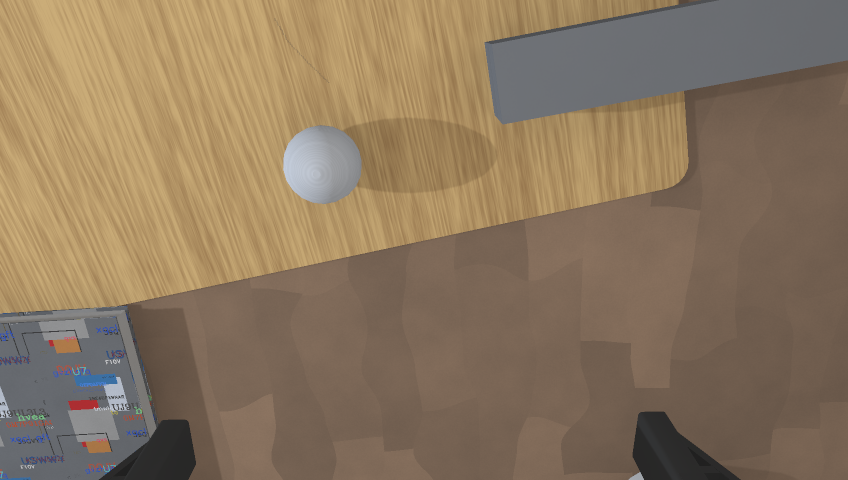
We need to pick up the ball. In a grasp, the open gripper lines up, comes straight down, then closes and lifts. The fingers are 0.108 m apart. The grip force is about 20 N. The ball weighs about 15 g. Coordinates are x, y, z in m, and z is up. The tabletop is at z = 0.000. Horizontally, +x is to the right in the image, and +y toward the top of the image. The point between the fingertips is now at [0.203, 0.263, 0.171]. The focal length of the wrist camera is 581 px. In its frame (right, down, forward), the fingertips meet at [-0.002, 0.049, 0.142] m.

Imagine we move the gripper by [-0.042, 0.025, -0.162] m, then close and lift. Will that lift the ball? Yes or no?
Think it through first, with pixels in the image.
Open fingertips: [219, 177] and [439, 174]
Their height above the table: 0.008 m
Way in: clear.
The fingers overlap it by 0.028 m from their tips.
Width at the pads: 0.035 m
Once gripped, the pads press on it about 10° from head-on.
Weight: about 15 g
Center of mass: [322, 164], 0.008 m horizontally from the middle of where it's gripped
The pads can hold that.
Answer: Yes

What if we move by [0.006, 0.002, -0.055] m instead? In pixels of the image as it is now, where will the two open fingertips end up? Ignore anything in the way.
[270, 323] and [595, 318]
